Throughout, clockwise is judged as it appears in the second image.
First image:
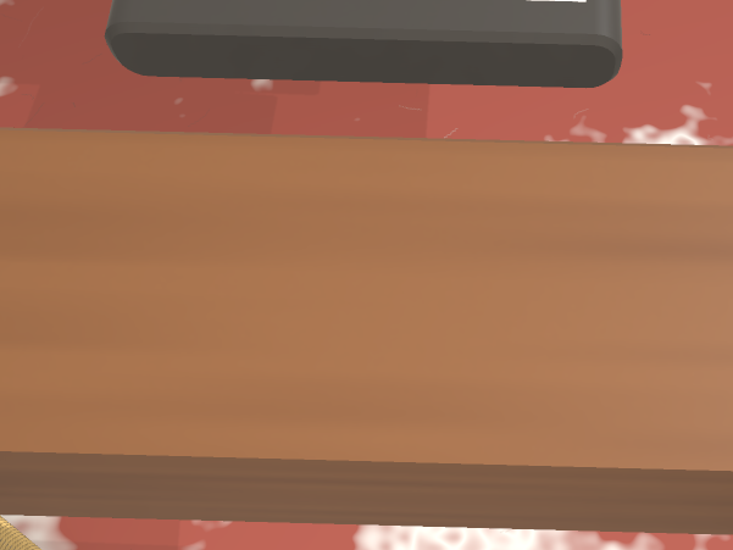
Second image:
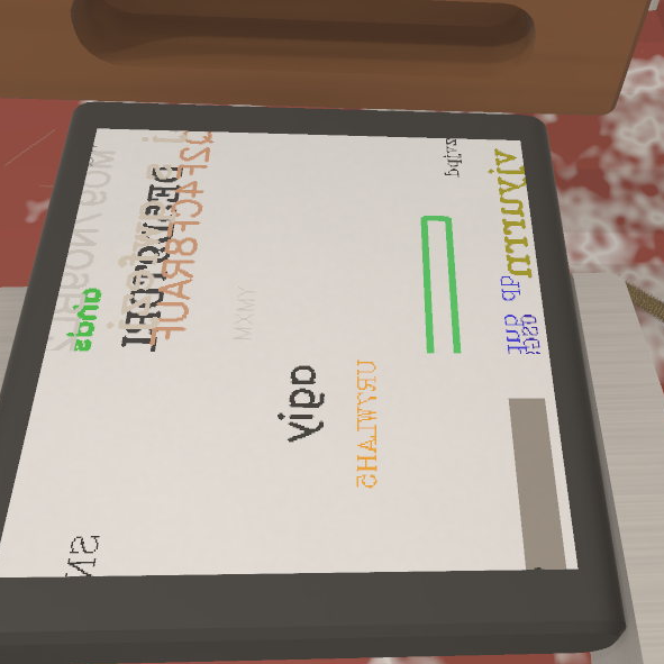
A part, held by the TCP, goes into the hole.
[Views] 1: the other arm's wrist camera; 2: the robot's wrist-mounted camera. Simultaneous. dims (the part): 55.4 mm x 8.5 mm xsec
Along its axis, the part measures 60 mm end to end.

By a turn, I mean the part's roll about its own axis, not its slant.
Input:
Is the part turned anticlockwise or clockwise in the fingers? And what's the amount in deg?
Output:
3.5° clockwise
